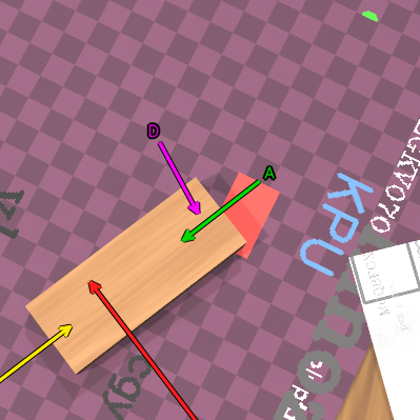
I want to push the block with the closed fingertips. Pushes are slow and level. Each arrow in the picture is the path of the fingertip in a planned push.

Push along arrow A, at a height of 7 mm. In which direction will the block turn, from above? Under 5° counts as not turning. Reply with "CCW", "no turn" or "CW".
no turn
